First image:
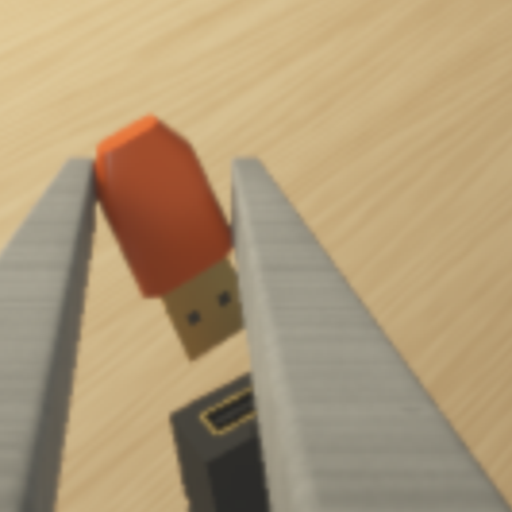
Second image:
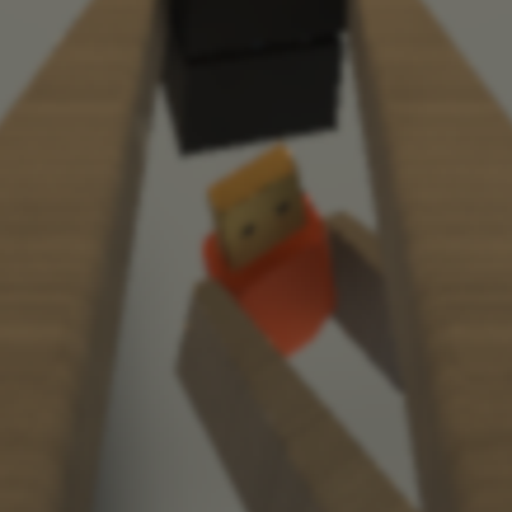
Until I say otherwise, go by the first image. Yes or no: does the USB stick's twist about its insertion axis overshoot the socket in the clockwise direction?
Yes
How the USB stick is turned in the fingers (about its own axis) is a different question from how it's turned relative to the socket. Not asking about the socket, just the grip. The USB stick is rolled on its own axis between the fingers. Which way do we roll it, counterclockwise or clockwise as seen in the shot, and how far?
Clockwise, 12°
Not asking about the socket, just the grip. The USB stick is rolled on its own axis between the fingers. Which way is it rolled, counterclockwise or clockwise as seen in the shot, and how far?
Counterclockwise, 12°
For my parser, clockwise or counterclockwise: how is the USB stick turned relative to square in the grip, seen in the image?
counterclockwise
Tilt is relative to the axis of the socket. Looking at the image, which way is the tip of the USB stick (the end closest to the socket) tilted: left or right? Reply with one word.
right
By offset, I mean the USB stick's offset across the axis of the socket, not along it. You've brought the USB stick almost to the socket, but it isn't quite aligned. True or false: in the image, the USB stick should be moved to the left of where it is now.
False
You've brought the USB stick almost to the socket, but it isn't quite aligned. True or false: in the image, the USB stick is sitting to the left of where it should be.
True
